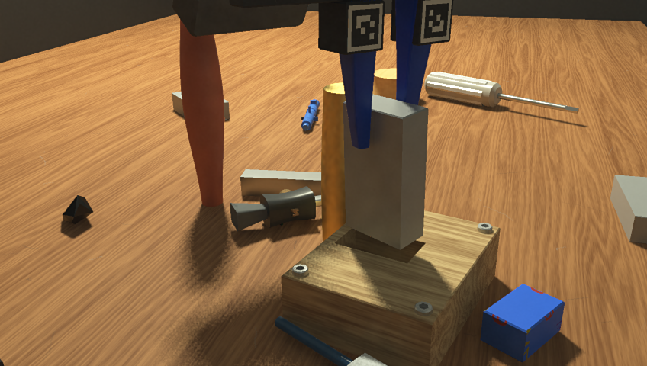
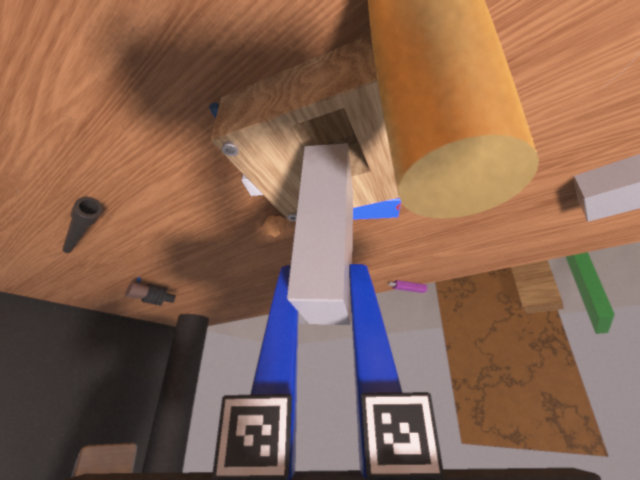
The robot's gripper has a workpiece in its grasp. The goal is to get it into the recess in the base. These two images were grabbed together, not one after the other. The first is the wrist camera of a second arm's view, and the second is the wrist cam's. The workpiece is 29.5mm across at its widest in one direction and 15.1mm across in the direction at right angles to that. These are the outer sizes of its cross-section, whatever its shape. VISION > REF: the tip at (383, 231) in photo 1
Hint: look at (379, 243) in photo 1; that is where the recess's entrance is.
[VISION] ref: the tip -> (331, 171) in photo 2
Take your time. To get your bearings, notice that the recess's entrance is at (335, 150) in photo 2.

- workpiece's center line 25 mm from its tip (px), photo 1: (384, 177)
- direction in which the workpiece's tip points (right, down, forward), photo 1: [0.04, 0.90, 0.43]
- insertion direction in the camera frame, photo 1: [0.01, 0.92, 0.40]
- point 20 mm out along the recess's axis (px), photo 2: (335, 191)
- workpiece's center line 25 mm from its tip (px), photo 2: (328, 227)
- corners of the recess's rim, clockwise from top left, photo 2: (292, 125), (344, 107), (371, 171), (328, 182)
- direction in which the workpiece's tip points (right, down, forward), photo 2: [0.06, -0.89, 0.45]
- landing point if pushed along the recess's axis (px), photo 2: (331, 157)
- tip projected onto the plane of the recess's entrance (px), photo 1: (383, 247)
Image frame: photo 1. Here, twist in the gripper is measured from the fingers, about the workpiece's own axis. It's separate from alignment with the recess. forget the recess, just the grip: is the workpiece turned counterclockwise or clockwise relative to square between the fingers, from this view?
counterclockwise
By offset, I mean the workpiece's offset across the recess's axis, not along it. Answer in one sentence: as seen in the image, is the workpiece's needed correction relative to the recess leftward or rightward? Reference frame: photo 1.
Its needed correction is leftward.
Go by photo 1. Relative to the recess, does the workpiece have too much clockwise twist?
Yes.
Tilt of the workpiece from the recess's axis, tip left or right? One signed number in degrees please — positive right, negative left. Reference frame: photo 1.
+1.1
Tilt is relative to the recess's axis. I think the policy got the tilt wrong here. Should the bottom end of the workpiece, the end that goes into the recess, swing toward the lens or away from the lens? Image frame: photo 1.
toward
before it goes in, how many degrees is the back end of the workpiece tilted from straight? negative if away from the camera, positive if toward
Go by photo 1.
+2.3°
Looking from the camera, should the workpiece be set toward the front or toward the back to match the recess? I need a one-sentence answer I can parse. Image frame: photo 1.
It should be set toward the back.
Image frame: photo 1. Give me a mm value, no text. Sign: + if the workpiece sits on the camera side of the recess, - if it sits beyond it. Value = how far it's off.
4
